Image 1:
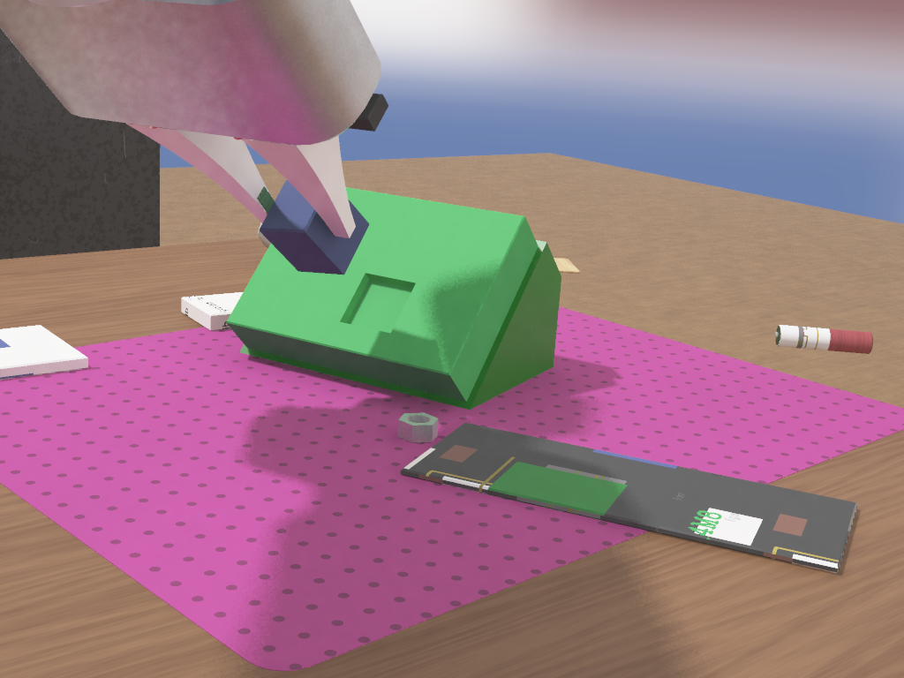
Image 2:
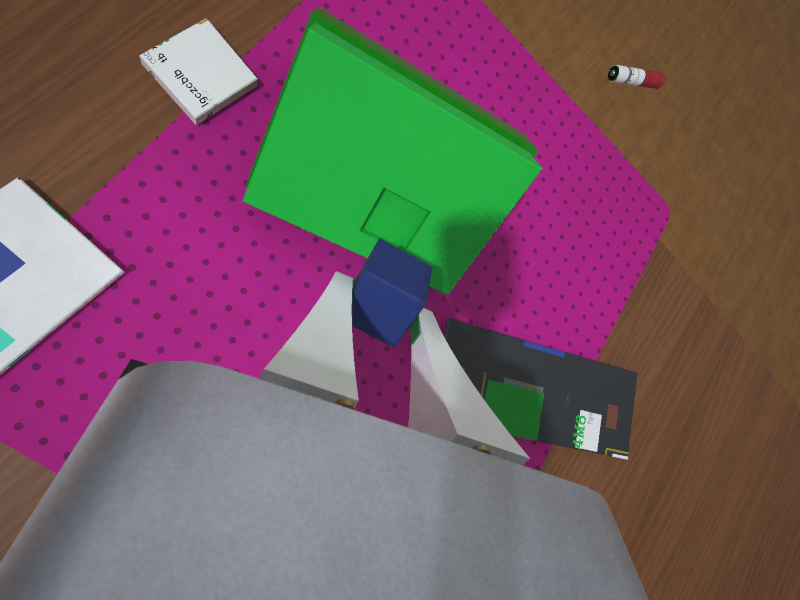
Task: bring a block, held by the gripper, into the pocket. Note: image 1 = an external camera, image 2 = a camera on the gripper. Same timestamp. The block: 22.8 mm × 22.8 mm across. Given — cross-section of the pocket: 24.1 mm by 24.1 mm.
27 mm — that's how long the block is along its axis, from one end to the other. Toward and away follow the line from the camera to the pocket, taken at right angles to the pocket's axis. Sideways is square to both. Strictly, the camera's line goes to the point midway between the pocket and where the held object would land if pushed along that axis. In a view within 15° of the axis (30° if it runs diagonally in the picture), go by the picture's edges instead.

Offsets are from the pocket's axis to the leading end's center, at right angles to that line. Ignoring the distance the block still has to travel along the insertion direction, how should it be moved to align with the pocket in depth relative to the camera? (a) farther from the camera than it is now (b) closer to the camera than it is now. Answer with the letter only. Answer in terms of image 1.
a
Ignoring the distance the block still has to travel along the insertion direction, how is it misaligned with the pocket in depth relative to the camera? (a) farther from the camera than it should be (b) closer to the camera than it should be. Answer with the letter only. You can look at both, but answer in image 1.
b
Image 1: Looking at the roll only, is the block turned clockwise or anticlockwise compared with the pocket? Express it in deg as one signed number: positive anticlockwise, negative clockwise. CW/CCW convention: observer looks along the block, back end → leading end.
+1
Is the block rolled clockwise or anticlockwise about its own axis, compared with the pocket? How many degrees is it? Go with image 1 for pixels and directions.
1° anticlockwise
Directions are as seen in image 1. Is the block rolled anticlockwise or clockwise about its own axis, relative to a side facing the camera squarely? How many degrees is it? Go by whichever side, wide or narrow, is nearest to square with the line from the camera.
32° anticlockwise
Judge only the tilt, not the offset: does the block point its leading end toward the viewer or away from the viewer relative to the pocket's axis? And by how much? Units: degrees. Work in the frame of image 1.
7° toward
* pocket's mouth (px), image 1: (377, 302)
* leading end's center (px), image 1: (334, 249)
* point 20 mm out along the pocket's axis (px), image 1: (359, 273)
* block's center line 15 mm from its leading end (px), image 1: (312, 224)
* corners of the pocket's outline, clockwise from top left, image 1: (365, 272), (415, 283), (390, 333), (339, 321)
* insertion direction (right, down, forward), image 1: [0.31, 0.53, 0.79]
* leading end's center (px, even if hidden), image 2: (392, 274)
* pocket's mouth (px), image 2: (394, 221)
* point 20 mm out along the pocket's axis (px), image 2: (395, 242)
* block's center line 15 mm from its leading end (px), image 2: (386, 293)
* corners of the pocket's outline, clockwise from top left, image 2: (383, 187), (431, 211), (404, 252), (359, 231)
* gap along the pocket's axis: 40 mm
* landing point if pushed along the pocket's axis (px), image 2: (391, 226)
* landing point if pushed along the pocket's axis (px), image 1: (374, 308)
